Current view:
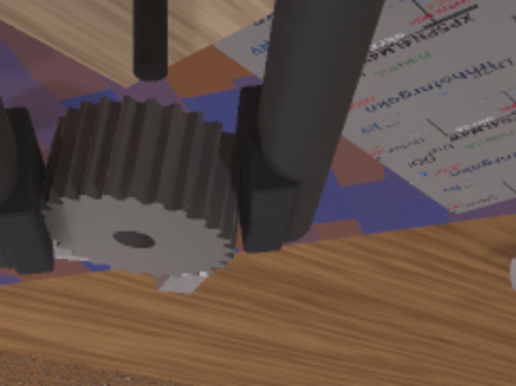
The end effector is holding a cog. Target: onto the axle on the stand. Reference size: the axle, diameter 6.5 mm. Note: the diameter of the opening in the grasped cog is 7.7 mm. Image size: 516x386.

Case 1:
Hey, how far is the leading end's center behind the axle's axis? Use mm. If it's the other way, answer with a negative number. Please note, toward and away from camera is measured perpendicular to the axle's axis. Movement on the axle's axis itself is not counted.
1.9

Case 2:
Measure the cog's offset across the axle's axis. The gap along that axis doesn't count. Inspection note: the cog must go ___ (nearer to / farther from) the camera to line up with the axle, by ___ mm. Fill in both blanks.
Nearer to, 1.9 mm

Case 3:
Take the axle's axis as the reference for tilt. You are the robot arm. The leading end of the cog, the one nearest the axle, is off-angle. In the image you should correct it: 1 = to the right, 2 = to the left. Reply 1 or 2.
2

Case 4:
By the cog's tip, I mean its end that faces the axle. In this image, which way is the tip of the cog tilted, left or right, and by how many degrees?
Right, 10 degrees

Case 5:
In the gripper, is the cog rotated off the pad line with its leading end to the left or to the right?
Right

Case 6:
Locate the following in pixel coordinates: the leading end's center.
(151, 148)

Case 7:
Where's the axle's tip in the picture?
(150, 72)

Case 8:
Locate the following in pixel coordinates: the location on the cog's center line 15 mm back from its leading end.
(137, 222)

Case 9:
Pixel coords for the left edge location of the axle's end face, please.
(133, 72)

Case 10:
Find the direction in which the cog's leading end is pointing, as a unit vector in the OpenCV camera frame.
[0.17, -0.93, 0.33]

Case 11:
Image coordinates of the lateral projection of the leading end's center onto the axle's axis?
(151, 143)

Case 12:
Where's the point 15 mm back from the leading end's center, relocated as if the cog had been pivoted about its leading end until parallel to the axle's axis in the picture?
(152, 223)

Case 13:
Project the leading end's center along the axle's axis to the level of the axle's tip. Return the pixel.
(151, 78)
